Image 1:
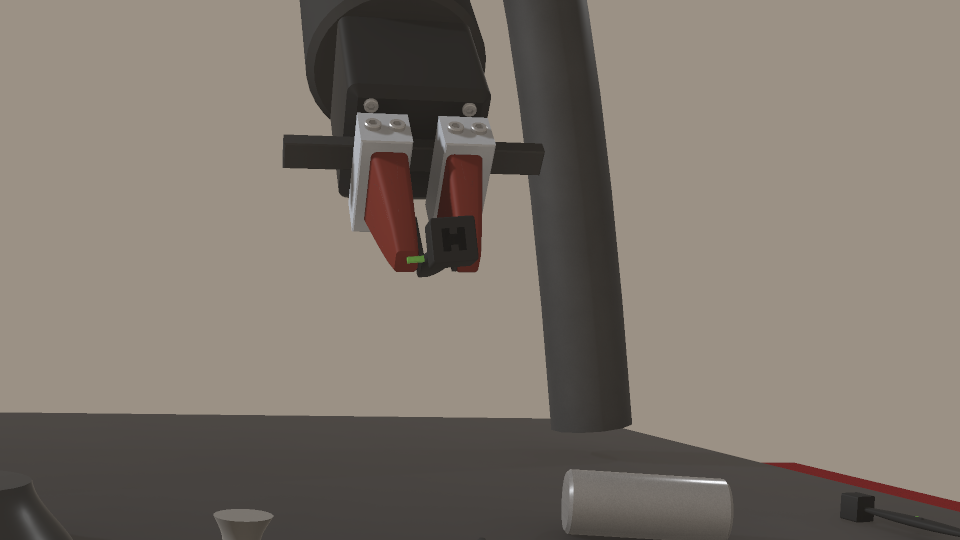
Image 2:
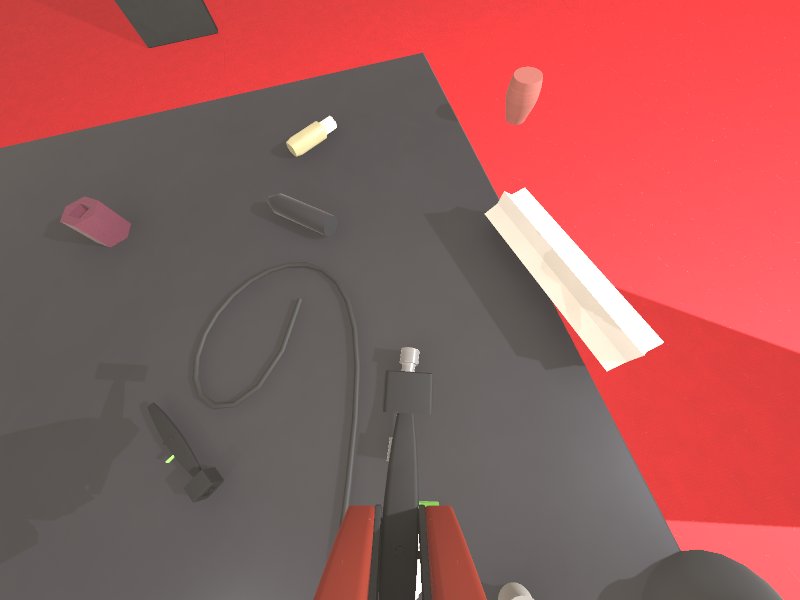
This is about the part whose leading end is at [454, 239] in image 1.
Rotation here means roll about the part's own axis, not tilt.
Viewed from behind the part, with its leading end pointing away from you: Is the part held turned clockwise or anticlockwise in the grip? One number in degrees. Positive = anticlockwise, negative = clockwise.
-5
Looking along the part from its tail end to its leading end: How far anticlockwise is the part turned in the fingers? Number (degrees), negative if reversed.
-5
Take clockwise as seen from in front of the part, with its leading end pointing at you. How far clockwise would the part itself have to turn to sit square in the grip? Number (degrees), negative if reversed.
5
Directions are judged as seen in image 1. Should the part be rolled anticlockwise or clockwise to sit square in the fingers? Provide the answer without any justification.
Clockwise
